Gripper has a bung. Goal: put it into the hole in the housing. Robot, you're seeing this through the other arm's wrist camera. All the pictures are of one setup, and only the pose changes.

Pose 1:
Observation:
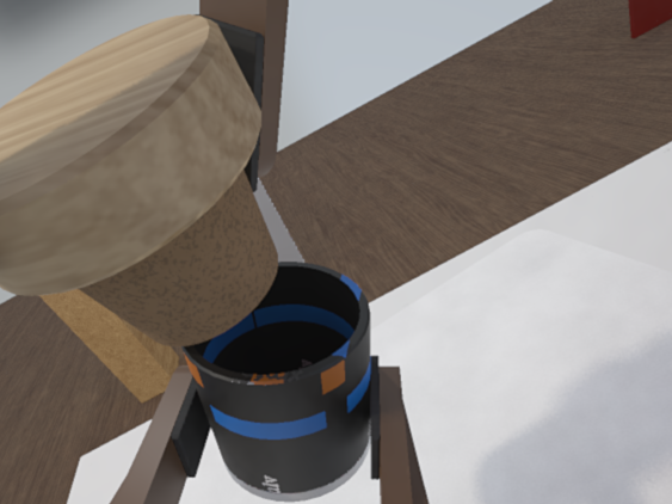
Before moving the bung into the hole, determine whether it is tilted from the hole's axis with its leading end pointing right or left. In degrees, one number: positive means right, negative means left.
20

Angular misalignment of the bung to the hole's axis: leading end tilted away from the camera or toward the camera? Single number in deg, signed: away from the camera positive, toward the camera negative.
2
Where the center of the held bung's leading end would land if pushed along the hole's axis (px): (218, 316)

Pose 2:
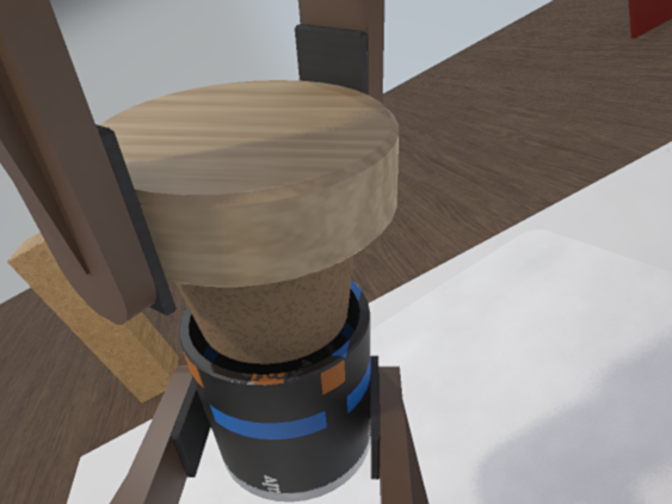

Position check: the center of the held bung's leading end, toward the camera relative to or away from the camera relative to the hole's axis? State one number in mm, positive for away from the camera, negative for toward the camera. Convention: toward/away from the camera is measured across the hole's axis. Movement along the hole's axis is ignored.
0.0

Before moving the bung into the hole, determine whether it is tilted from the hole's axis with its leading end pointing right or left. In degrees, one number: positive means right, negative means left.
0

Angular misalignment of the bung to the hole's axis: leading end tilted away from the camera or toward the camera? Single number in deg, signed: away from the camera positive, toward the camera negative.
0
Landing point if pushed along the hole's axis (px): (275, 313)

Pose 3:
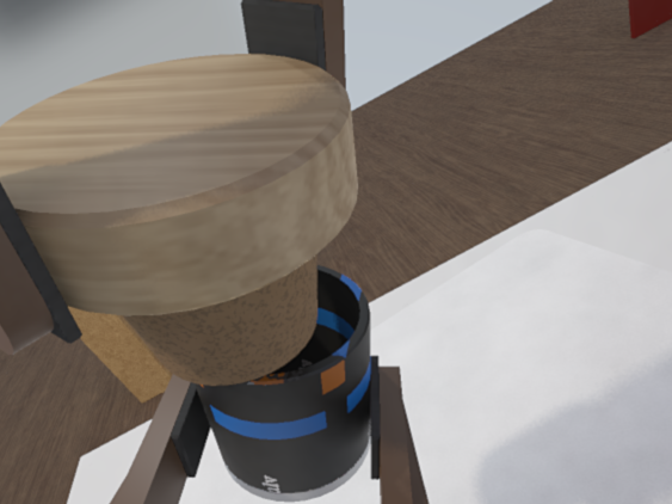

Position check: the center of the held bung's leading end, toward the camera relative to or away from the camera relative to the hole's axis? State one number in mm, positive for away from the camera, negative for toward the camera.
-7.7

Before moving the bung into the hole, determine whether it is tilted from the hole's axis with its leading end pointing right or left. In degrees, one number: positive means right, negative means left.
4

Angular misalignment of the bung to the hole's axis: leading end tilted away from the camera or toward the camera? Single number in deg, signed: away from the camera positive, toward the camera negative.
2
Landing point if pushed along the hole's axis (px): (242, 346)

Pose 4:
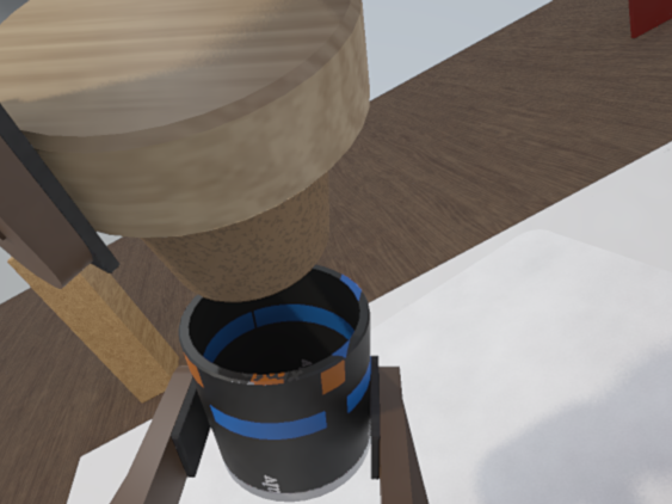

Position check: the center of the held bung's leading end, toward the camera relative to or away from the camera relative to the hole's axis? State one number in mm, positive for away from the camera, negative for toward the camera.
1.6

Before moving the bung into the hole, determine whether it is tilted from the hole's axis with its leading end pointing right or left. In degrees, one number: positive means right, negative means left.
8

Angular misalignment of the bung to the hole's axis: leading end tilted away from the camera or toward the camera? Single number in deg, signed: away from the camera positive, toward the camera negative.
13
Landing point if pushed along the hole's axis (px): (263, 310)

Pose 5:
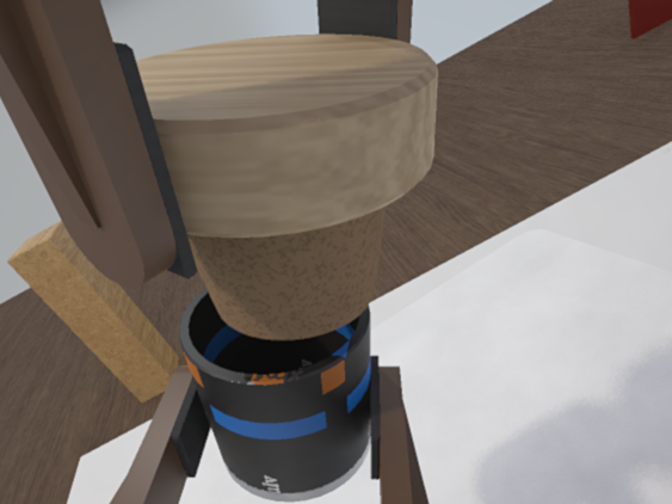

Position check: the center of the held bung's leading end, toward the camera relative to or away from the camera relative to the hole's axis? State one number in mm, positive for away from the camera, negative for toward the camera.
-4.4

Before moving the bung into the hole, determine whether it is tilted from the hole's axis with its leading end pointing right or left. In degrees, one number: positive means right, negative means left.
1

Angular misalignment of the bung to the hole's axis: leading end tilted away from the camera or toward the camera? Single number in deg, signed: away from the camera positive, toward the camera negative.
-3
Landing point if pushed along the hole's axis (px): (300, 324)

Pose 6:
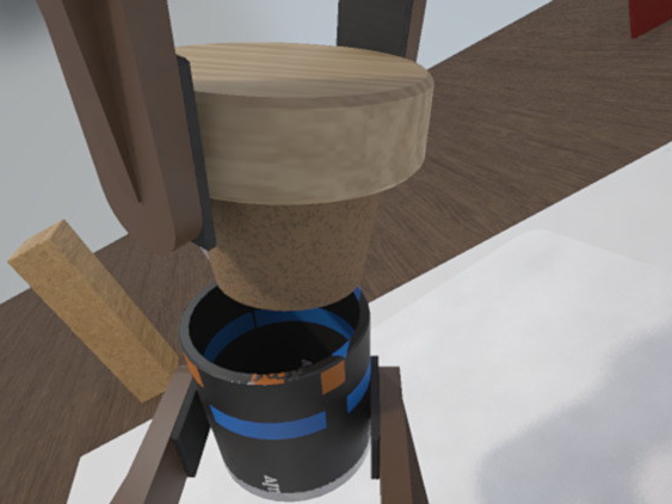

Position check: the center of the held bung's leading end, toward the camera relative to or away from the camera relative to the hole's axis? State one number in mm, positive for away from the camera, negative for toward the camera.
4.8

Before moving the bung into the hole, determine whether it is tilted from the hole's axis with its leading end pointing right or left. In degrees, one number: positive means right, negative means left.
-5

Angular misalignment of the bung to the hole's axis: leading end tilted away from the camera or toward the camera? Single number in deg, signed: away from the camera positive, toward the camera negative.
-4
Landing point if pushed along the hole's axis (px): (293, 295)
